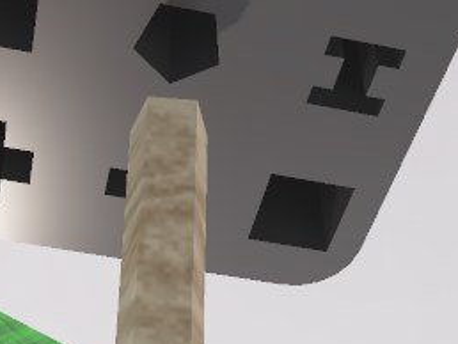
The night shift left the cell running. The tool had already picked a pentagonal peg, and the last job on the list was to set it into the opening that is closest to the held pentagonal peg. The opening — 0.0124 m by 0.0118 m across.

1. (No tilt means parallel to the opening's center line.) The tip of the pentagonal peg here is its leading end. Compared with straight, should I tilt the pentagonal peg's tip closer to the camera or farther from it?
Farther from the camera.
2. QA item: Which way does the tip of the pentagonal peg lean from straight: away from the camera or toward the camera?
The tip leans 7° toward the camera.
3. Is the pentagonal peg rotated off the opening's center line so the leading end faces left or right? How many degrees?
1° right
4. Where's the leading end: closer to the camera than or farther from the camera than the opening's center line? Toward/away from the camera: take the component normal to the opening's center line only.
Farther
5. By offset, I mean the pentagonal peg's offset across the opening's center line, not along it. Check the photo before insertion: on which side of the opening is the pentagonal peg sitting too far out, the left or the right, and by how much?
The left, 1.2 mm
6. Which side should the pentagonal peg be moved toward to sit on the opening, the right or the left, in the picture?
right
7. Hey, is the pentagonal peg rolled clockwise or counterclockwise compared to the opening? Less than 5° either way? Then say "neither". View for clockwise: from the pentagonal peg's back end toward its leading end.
Counterclockwise
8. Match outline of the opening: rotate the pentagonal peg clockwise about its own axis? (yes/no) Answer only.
Yes
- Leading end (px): (169, 123)
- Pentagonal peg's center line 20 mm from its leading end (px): (165, 236)
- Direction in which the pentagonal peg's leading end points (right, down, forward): [0.04, -0.86, 0.51]
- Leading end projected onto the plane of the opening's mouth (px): (170, 74)
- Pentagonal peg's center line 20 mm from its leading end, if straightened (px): (168, 221)
